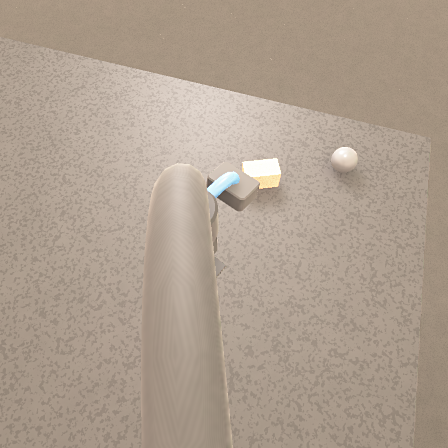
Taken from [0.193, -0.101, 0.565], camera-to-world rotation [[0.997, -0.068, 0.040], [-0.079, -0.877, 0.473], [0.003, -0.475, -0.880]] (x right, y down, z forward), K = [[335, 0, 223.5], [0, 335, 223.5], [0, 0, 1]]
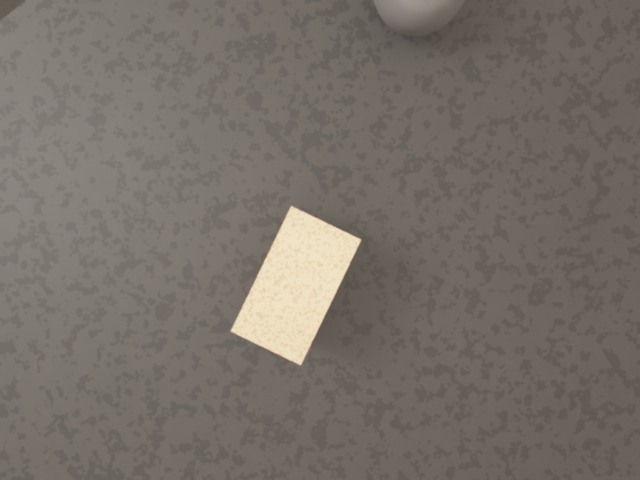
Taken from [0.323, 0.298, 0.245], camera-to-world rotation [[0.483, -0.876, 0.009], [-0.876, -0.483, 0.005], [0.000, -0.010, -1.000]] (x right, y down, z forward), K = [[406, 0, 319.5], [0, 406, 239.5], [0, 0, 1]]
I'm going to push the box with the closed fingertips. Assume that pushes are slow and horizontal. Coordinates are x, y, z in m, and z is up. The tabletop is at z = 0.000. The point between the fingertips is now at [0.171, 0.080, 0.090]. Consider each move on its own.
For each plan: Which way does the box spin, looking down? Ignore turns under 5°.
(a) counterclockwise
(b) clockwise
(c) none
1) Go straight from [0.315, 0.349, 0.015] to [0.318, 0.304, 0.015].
b
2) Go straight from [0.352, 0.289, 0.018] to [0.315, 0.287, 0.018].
b
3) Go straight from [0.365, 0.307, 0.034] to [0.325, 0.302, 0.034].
c
